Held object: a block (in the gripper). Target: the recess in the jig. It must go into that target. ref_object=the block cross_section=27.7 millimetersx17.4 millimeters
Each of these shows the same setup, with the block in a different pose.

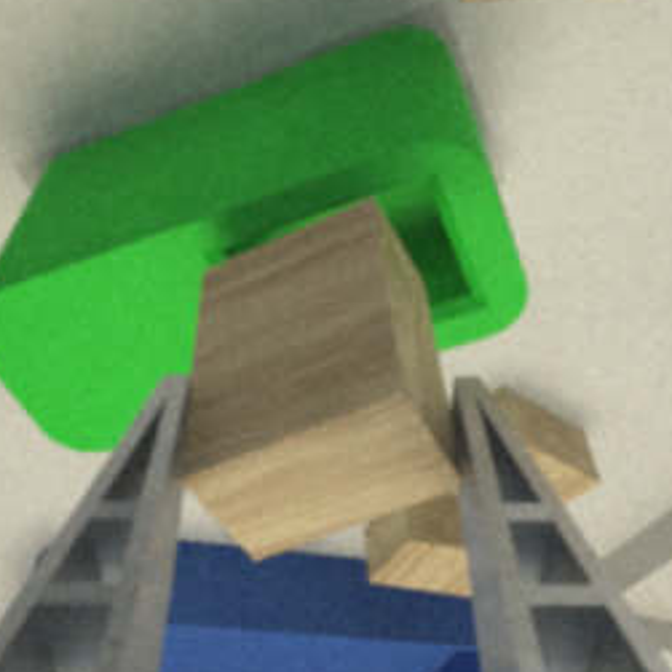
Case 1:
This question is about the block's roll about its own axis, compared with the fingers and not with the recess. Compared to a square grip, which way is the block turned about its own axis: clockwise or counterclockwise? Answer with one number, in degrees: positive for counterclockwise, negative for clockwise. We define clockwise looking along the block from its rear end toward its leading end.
27
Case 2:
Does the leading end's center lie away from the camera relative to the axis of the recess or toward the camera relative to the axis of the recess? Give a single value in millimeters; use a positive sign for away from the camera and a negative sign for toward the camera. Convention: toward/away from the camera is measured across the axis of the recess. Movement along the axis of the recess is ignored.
-6
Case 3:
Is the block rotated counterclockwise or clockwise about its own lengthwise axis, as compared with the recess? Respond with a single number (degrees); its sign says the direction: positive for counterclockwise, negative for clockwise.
5
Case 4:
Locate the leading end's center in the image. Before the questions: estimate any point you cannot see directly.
(314, 276)
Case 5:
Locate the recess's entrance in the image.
(348, 279)

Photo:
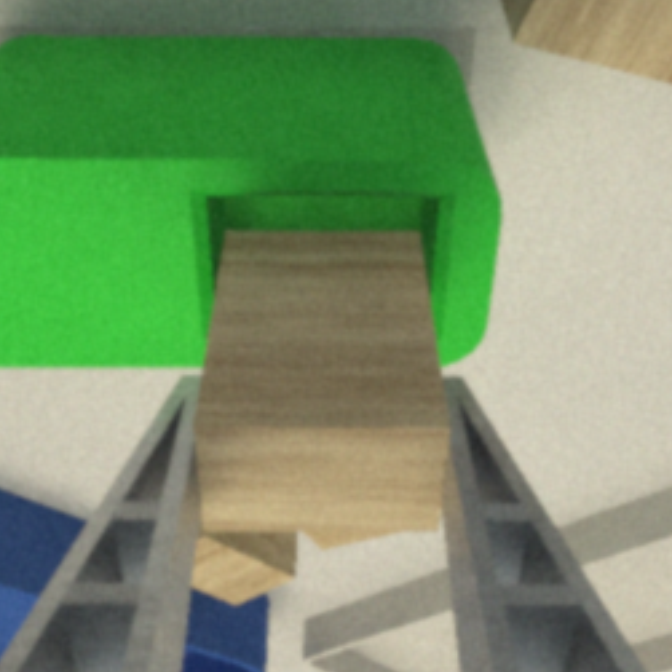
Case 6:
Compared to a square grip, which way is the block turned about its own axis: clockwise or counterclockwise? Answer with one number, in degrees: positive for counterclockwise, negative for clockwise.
0
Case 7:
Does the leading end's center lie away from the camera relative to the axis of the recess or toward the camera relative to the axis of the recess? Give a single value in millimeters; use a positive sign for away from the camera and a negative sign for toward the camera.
0
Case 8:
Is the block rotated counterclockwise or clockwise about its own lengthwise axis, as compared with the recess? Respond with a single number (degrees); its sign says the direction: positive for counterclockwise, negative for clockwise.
0
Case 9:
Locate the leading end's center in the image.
(322, 279)
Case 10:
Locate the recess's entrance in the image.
(322, 269)

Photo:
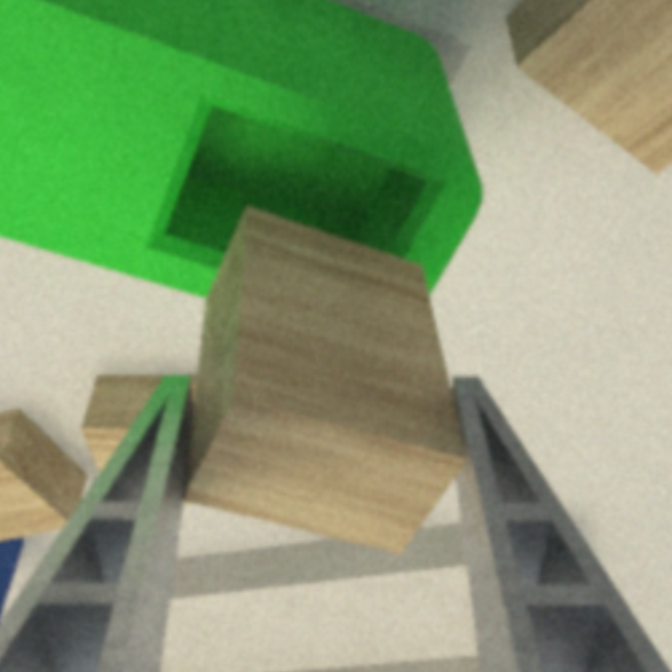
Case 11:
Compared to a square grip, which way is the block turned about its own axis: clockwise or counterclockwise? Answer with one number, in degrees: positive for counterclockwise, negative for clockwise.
-23
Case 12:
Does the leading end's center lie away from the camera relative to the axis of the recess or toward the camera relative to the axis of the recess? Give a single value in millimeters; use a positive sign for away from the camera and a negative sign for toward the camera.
7
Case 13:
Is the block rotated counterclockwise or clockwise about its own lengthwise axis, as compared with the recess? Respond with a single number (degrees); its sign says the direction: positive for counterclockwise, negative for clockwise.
-1
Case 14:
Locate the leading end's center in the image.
(313, 281)
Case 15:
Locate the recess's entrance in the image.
(293, 214)

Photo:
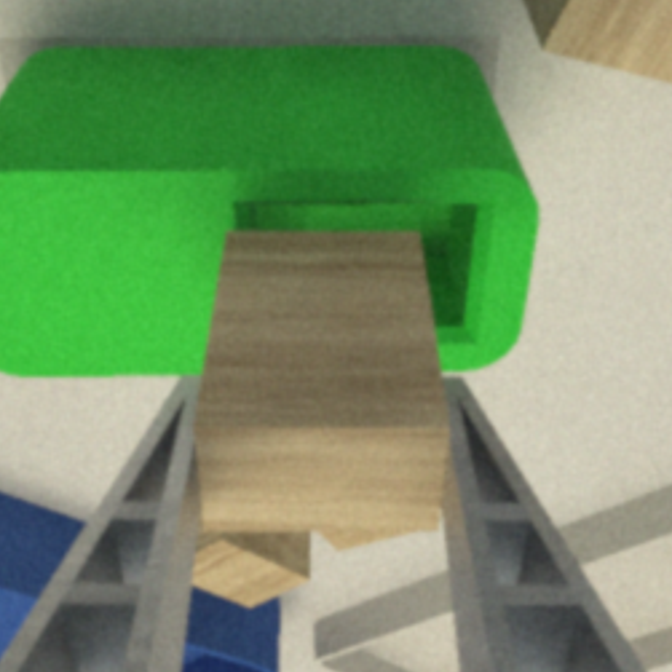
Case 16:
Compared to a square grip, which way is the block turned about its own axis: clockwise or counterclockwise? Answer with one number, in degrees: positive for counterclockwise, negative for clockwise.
0
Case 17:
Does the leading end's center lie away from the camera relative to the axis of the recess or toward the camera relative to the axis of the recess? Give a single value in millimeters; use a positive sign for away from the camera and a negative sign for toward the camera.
-3
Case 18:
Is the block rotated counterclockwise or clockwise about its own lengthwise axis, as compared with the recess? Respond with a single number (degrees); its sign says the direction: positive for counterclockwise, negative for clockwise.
0
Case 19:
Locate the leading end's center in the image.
(322, 279)
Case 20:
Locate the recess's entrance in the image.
(362, 276)

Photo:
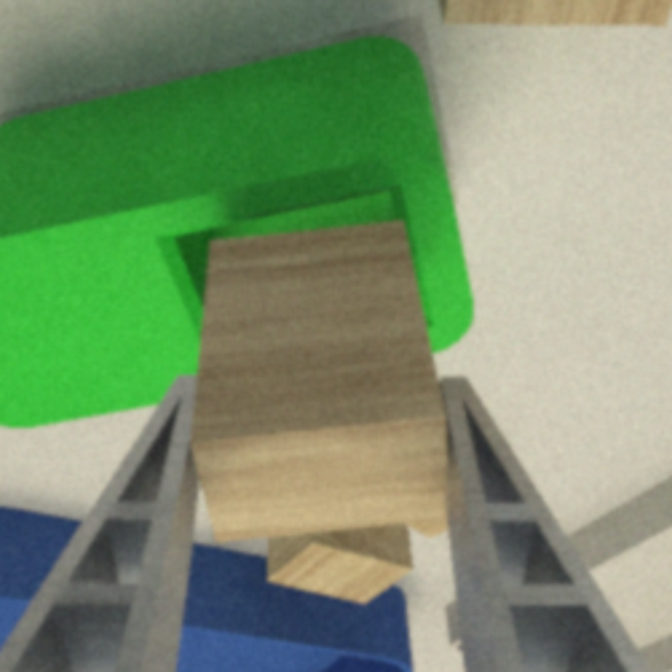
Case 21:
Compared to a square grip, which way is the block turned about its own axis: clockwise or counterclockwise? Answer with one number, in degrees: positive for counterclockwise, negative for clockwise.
6
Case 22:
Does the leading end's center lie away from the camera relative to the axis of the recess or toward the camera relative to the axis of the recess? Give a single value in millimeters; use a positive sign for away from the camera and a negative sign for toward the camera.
-5
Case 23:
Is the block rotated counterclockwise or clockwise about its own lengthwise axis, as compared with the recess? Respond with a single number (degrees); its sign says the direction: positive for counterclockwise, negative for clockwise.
-8
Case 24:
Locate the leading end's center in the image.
(313, 278)
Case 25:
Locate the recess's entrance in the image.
(299, 282)

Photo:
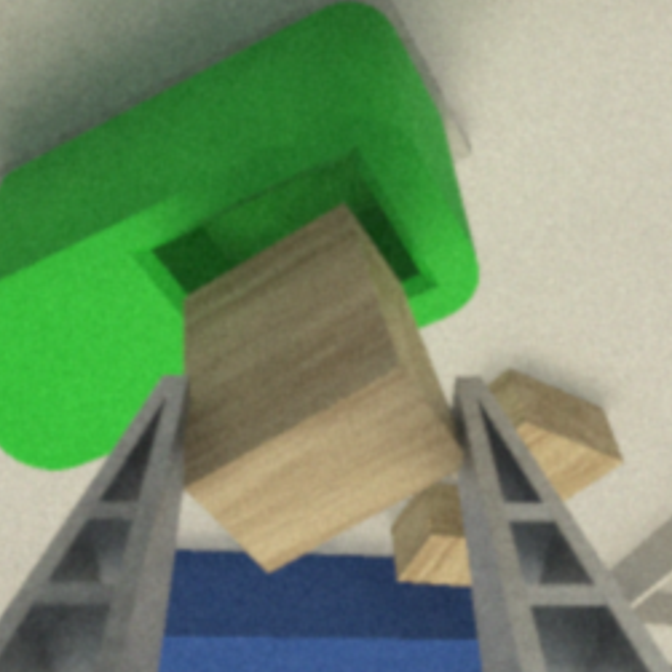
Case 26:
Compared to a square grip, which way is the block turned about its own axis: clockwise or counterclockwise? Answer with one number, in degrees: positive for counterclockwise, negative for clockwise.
31
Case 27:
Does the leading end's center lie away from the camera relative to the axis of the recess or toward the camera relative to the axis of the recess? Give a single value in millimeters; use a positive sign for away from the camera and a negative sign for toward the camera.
2
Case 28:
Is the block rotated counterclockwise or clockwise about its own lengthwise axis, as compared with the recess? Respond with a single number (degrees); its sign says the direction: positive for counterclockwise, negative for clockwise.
2
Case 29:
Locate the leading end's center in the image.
(294, 291)
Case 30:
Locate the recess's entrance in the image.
(286, 269)

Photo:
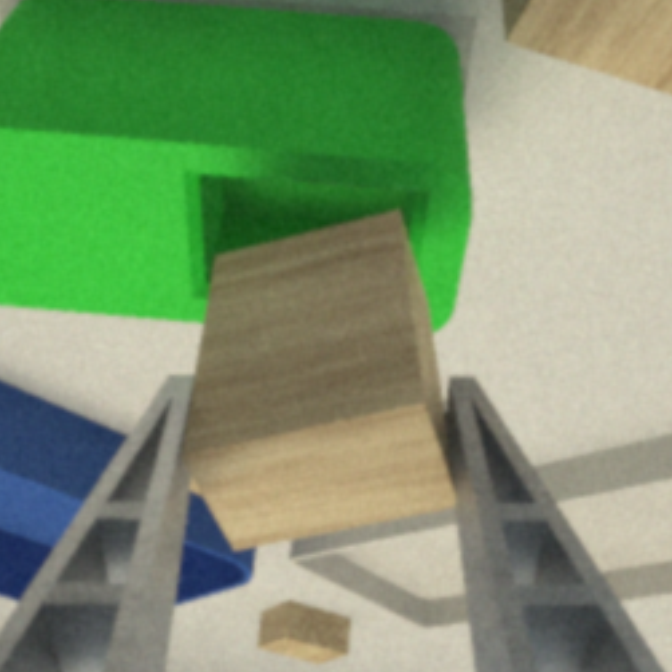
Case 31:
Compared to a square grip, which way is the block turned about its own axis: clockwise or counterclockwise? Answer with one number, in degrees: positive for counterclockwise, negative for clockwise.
17
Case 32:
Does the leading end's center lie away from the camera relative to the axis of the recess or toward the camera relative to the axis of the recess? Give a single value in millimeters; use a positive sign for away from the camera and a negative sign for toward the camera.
-5
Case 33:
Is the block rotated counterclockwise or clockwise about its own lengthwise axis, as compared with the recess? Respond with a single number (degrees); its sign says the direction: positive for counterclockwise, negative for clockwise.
20
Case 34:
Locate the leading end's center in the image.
(323, 279)
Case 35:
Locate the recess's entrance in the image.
(303, 247)

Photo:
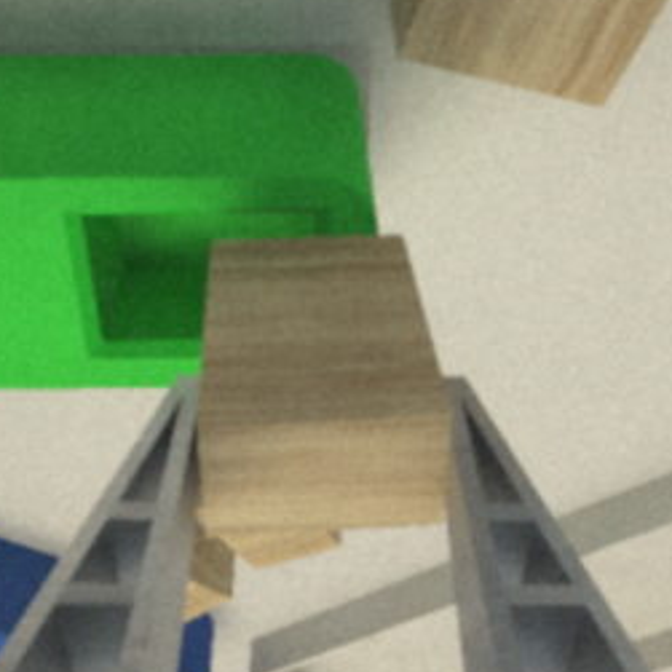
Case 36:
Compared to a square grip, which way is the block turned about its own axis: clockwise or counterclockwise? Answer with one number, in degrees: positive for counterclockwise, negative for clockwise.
0
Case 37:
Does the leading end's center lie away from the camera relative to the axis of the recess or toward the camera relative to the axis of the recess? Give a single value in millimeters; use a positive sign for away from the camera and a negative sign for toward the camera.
-2
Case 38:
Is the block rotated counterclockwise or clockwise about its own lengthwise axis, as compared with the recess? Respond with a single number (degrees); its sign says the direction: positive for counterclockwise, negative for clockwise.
0
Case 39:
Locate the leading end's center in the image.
(308, 286)
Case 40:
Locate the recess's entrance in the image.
(203, 287)
